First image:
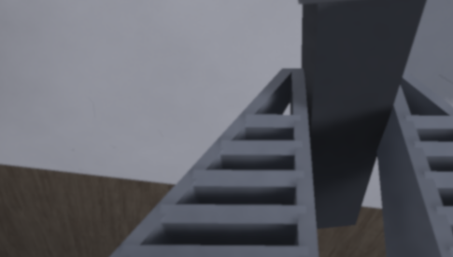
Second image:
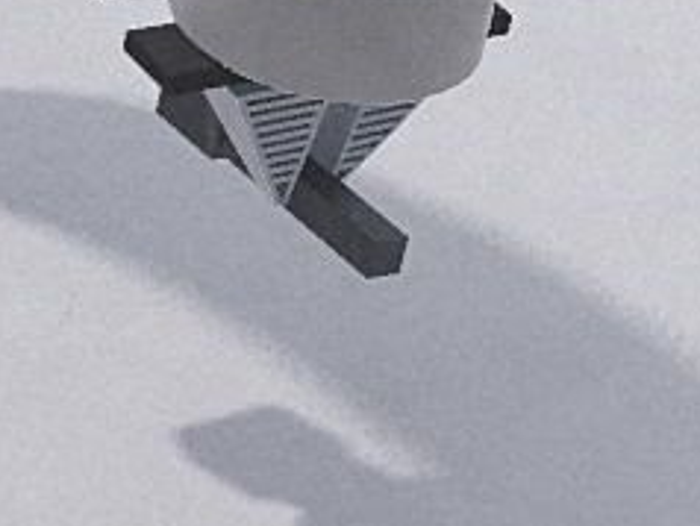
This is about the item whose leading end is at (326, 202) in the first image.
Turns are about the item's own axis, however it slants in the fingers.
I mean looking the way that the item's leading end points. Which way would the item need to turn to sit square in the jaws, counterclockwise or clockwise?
Clockwise

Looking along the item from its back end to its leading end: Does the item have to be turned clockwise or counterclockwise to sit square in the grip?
Clockwise

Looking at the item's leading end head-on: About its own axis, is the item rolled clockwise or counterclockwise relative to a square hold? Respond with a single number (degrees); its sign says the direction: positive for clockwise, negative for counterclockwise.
5

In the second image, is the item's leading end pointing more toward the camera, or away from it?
Toward

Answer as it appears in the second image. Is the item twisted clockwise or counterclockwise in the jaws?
Clockwise
